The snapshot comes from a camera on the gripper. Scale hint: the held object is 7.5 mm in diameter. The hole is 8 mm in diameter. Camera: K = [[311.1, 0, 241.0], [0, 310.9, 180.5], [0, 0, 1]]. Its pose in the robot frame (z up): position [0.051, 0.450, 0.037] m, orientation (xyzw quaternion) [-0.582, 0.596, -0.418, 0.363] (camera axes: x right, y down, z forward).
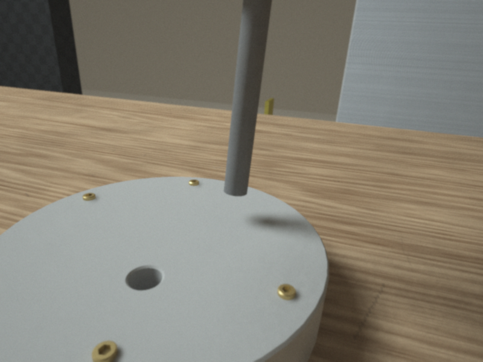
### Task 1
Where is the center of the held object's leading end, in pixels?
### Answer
(235, 191)
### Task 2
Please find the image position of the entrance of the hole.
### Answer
(145, 277)
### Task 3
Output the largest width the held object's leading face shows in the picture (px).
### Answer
23
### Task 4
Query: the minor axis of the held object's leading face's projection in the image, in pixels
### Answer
9
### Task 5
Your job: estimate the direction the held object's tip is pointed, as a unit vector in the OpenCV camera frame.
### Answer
[-0.11, 0.94, 0.33]
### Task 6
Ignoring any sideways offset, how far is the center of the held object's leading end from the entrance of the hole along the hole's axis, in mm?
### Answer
9 mm
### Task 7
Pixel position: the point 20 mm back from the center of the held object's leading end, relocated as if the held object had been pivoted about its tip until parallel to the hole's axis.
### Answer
(238, 129)
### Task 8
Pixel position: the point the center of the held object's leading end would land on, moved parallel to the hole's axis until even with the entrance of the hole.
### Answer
(234, 217)
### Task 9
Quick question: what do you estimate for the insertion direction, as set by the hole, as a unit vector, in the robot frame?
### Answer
[0.00, 0.00, -1.00]
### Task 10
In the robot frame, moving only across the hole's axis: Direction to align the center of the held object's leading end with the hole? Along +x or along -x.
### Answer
-x
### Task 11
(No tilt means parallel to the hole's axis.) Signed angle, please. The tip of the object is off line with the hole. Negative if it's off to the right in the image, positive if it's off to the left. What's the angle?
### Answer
4°
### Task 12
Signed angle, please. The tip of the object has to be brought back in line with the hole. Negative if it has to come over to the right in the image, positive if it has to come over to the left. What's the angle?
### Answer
-4°
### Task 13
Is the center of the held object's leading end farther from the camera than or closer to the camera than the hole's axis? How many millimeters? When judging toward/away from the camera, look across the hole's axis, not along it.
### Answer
27 mm farther
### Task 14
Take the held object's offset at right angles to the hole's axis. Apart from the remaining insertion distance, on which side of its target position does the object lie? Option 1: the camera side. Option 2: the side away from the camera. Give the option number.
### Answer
2
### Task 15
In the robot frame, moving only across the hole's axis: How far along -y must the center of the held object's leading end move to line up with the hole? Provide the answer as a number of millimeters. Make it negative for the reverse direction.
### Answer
-22
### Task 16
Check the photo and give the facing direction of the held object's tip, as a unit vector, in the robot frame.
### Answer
[-0.05, 0.06, -1.00]
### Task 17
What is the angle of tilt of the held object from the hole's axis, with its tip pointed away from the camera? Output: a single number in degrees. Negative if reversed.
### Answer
-3
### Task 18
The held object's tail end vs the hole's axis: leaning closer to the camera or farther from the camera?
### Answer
farther
